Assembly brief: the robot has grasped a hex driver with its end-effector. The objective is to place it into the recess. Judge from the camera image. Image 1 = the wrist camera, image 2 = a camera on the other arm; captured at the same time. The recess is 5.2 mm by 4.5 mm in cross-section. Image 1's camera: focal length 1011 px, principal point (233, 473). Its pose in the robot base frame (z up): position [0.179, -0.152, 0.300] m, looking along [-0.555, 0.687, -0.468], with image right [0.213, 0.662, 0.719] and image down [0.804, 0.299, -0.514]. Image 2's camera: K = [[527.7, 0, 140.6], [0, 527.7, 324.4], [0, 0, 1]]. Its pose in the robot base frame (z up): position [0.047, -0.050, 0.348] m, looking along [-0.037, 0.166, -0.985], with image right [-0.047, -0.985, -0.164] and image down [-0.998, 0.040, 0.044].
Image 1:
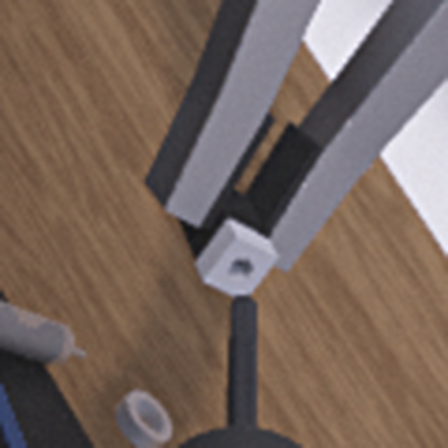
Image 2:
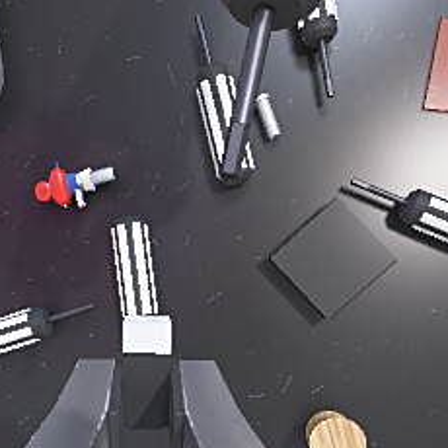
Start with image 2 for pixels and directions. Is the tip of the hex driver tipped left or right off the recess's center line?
Left
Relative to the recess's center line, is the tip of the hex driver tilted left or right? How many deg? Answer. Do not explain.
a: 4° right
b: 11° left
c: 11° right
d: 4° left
b
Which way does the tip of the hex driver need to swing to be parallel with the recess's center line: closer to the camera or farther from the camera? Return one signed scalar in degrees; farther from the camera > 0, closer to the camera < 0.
12
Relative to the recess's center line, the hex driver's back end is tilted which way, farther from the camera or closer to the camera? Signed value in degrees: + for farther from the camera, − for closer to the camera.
12
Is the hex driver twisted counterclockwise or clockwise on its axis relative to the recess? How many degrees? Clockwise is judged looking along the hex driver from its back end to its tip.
Unclear from this view: probably between 6° counterclockwise and 46° counterclockwise. I'd look again from closer, or from another side.
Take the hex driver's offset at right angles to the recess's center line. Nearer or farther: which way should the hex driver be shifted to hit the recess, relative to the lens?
Farther
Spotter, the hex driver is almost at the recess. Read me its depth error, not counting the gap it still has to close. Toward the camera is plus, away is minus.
+6.9 mm
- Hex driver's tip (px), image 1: (243, 303)
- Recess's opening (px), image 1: (240, 269)
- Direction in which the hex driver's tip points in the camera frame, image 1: [0.02, -0.75, 0.67]
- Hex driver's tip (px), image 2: (228, 176)
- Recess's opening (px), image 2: (147, 320)
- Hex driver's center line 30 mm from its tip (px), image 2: (260, 27)
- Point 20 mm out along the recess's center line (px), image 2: (148, 228)
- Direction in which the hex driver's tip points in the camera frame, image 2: [-0.21, 0.98, -0.01]
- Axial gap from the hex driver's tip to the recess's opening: 3.01 cm
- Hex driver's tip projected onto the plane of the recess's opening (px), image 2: (222, 327)
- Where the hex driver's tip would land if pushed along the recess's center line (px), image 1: (198, 201)
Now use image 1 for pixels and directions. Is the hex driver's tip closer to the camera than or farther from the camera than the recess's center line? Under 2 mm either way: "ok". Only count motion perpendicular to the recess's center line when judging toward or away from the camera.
Closer
